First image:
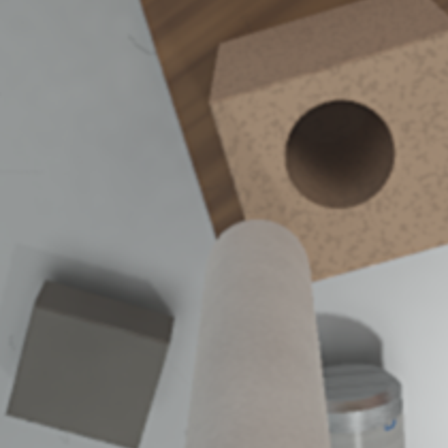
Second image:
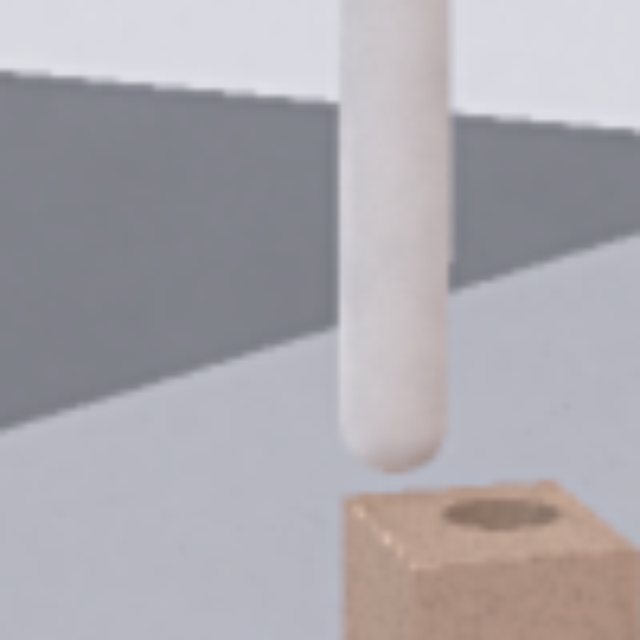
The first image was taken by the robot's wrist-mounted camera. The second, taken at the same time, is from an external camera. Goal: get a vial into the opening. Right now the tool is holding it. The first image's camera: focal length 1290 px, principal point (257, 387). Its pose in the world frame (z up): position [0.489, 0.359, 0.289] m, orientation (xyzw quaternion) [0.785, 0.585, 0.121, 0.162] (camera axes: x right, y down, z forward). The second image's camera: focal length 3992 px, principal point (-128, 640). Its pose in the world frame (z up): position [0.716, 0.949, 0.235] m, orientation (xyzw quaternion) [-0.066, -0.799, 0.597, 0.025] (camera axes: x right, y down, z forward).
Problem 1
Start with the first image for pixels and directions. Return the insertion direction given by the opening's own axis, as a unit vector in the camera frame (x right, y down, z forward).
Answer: [0.00, -0.40, 0.92]
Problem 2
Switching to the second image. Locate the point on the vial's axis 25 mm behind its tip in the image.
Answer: (394, 319)
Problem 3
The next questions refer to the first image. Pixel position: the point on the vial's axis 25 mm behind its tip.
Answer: (257, 305)
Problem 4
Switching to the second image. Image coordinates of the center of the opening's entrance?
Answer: (500, 514)
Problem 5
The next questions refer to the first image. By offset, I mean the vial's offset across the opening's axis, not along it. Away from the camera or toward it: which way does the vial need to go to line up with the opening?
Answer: toward
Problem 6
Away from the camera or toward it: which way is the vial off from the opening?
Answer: away
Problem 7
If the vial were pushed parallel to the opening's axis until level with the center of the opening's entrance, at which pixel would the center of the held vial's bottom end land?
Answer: (257, 250)
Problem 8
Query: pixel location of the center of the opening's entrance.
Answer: (339, 155)
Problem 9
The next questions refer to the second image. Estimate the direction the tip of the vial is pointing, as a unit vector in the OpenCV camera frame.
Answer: [0.04, 0.96, 0.29]
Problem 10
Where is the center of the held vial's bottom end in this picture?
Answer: (394, 471)
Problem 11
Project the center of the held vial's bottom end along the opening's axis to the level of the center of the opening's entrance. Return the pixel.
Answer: (394, 491)
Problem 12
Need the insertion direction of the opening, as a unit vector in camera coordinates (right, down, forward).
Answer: [0.04, 0.96, 0.29]
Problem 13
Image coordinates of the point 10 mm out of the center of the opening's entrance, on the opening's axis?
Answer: (500, 452)
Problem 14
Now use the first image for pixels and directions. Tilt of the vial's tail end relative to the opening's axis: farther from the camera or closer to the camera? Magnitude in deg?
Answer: 0°
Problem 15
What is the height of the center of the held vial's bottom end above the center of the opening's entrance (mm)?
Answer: 3.5
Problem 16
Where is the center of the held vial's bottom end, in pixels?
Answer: (257, 256)
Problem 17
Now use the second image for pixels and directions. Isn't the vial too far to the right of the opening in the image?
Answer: No
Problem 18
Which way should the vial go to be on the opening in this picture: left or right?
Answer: right
